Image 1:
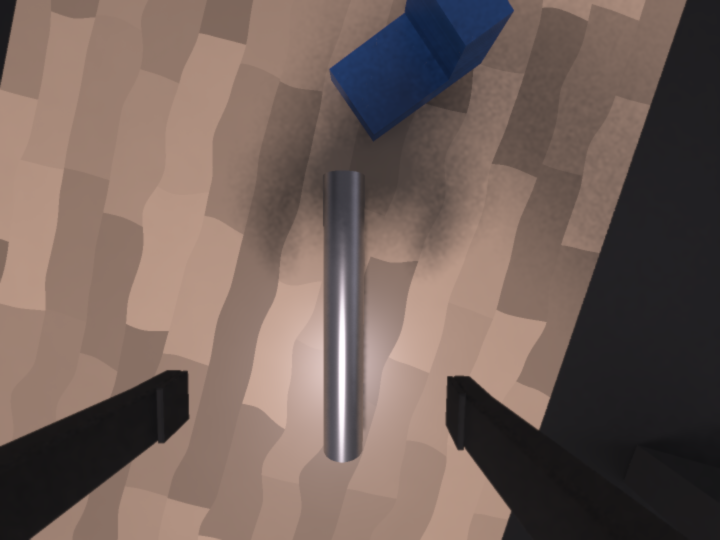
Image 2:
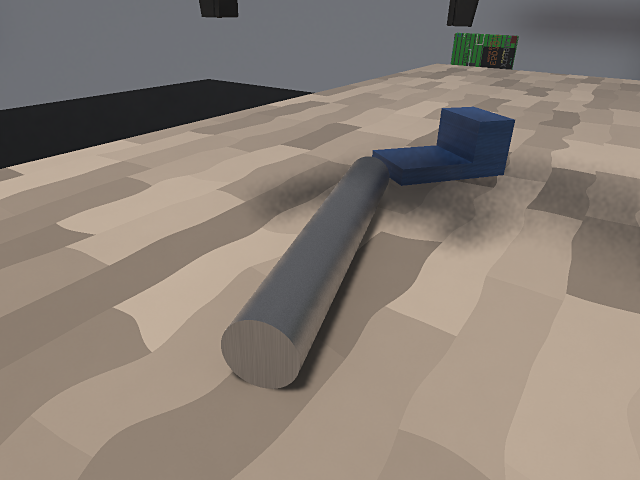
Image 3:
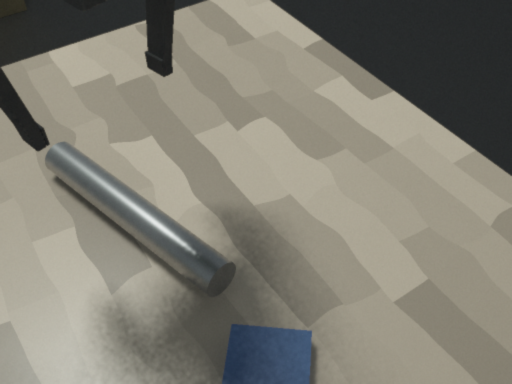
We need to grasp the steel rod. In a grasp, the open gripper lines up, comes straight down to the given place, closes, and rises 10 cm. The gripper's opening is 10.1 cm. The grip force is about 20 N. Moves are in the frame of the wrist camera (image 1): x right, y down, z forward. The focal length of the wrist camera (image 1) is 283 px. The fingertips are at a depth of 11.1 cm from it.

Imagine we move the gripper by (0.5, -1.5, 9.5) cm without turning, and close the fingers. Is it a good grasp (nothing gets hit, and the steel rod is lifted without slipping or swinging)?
No.
